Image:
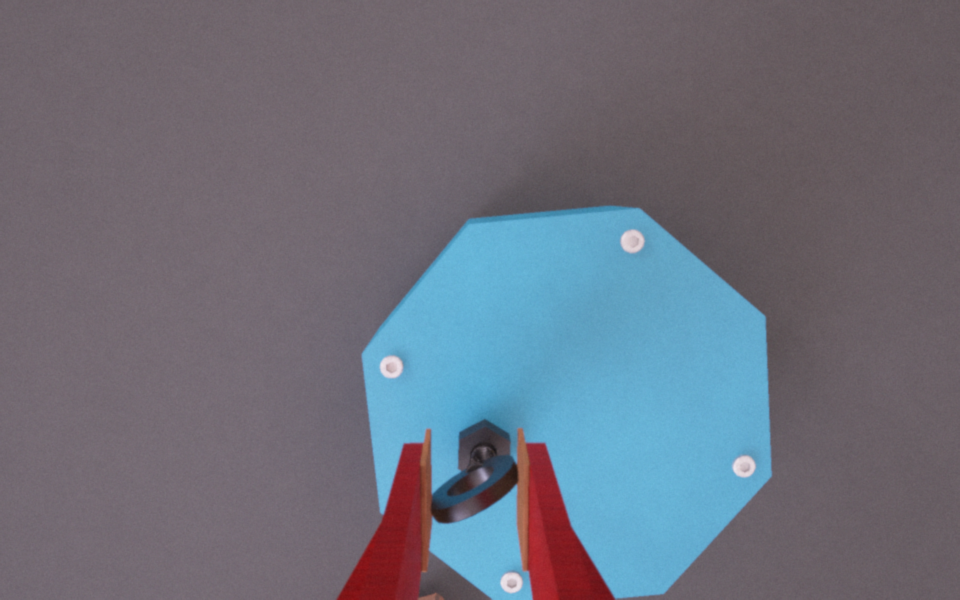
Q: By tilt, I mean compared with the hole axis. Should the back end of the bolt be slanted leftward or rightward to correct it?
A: It should be slanted rightward.
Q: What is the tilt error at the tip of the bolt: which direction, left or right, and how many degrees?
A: Right, 7°
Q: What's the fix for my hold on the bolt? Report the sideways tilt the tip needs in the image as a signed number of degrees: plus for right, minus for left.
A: -7°
